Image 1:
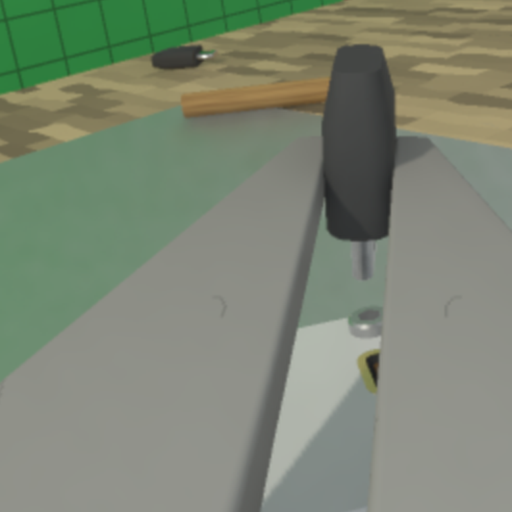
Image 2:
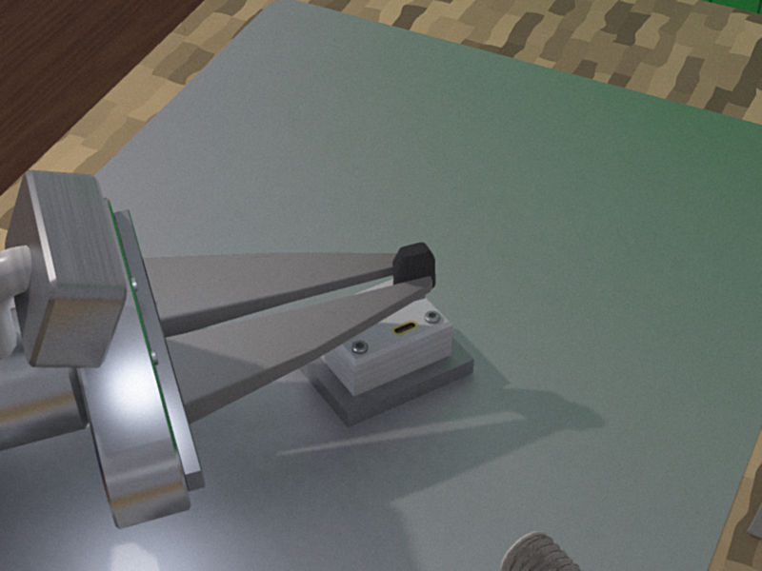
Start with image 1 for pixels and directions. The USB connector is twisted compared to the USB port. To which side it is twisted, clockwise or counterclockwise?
Clockwise

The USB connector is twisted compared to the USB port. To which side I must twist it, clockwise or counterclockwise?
Counterclockwise

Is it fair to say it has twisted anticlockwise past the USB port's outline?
No

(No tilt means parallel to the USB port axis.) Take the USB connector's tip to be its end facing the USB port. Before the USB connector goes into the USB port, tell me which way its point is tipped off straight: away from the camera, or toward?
Away

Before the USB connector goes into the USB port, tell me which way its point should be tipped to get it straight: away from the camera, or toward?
Toward

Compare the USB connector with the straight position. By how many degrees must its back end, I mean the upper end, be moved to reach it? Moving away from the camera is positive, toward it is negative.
+6°

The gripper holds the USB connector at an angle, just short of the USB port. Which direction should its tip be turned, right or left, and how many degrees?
Right, 5 degrees

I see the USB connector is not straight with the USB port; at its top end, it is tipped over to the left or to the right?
It is tipped to the right.

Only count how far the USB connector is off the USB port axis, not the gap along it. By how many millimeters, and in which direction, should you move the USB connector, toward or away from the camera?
4 mm toward the camera

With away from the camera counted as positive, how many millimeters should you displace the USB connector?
-4 mm
